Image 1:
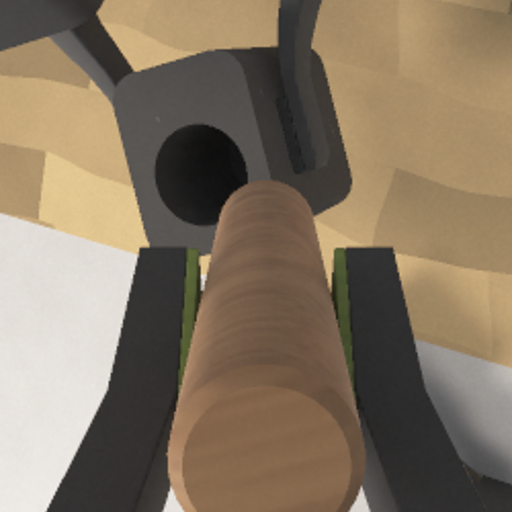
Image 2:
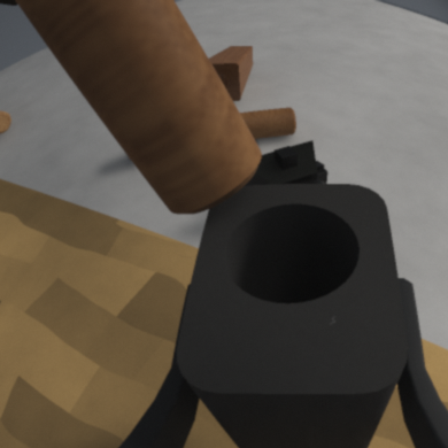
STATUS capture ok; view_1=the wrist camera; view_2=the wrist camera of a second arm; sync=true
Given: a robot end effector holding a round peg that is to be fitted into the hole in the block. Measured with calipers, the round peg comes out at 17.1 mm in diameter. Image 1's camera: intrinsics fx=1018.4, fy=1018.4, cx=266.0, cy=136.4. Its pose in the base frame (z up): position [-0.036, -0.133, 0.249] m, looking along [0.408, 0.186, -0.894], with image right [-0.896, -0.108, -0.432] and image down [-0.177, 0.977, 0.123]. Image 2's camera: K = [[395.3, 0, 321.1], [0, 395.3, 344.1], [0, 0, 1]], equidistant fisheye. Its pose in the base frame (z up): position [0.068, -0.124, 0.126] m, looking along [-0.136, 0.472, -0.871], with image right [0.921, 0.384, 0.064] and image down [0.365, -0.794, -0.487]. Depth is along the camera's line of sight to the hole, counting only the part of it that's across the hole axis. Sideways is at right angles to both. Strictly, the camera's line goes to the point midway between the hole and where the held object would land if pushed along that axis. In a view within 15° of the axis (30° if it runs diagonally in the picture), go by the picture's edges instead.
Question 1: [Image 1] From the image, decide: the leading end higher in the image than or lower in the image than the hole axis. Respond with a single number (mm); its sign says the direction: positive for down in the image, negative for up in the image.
+13.0
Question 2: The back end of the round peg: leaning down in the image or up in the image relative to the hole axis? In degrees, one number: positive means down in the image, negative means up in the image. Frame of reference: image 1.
+9
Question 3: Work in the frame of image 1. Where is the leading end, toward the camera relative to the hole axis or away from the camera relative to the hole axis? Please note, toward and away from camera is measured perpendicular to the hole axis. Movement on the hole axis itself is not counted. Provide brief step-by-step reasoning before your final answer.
Image 1: leading end at (266, 225), hole at (200, 175)
Image 2: leading end at (217, 184), hole at (291, 248)
Let g be the gap along the axis, d the offset away from image 1's camera, and s the offset downward in image 1
s ≈ 13.0 mm
In image 1 it looks -8.7 mm out along the axis: 0.46 g + 0.89 d - 0.07 s = -8.7
In image 2 it looks 11.6 mm out along the axis: 0.68 g + 0.02 d + 0.73 s = 11.6
Solving: g = 3.4 mm, d = -10.5 mm
So: toward
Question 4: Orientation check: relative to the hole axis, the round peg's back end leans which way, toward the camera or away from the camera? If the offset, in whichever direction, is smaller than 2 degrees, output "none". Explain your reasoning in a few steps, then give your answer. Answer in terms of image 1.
Leading end at (266, 225)
50 mm back along its center line: (266, 305)
If it were straight, that would be at (126, 293)
The difference has a component of 112.5 px toward the camera
At about 6.57 px/mm, that's 112.5 / 6.57 = 17.1 mm
Its back end leans asin(17.1 / 50) = 20° that way, so its leading end points away from the camera
So: toward
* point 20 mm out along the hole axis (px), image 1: (148, 191)
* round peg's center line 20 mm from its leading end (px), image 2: (149, 81)
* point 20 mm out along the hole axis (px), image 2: (281, 125)
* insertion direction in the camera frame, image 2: [0.00, 0.48, 0.88]
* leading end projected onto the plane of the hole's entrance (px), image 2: (221, 199)
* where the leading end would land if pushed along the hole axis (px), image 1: (273, 222)
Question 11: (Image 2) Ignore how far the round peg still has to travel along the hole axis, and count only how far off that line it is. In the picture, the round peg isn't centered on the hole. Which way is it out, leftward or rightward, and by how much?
Leftward, 9.3 mm
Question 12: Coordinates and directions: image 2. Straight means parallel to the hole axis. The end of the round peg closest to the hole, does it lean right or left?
It leans right.
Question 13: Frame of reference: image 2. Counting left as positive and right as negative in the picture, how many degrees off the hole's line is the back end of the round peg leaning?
19°
